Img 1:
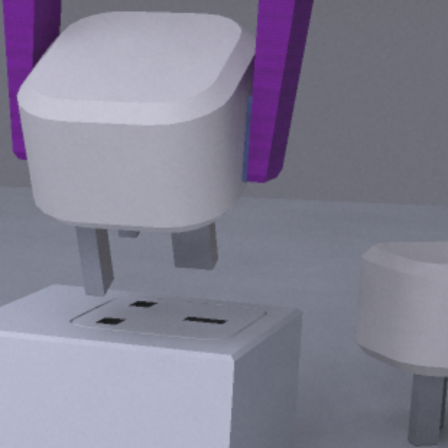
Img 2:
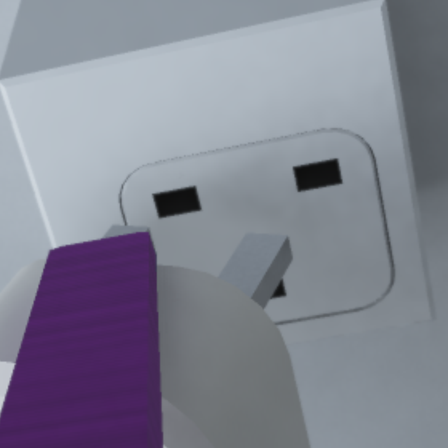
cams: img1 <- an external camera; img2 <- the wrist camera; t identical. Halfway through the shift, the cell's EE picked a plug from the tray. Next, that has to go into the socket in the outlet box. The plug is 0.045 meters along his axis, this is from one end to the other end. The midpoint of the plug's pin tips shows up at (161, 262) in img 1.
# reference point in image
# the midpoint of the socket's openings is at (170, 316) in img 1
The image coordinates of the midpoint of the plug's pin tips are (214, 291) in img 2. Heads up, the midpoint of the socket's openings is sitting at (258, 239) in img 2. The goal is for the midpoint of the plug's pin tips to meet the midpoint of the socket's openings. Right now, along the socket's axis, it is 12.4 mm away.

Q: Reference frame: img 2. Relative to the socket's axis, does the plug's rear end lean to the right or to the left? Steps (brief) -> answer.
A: Leading end at (214, 291)
10 mm back along its center line: (187, 333)
If it were straight, that would be at (216, 333)
The difference has a component of 28.7 px to the left
At about 7.01 px/mm, that's 28.7 / 7.01 = 4.1 mm
Its rear end leans asin(4.1 / 10) = 24° that way, so its leading end points to the right
=> Left

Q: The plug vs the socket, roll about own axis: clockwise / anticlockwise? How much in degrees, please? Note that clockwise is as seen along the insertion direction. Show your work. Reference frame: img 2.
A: Across its leading end, its midline runs from (131, 284) to (303, 299)
Matched to the socket, that would run from (131, 284) to (303, 299)
So it's rolled about 0°
=> 0°

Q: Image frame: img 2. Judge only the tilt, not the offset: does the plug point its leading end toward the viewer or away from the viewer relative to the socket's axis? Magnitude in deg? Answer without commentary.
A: Toward, 2°

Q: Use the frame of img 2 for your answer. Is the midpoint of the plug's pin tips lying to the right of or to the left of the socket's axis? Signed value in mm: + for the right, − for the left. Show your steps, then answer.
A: Leading end at (214, 291), socket at (258, 239)
Gap along the axis ≈ 12.4 mm
Pushed straight in, it lands at (211, 245)
Its miss has a component of 47.3 px to the left
Scale that way ≈ 6.35 px/mm
Offset = 47.3 / 6.35 = 7.4 mm
=> -7.4
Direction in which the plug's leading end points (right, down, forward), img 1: [0.10, 0.77, 0.63]
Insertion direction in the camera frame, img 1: [-0.04, 0.96, 0.29]
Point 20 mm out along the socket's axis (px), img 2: (267, 316)
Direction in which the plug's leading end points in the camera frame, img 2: [0.45, -0.49, 0.74]
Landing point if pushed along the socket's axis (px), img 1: (158, 322)
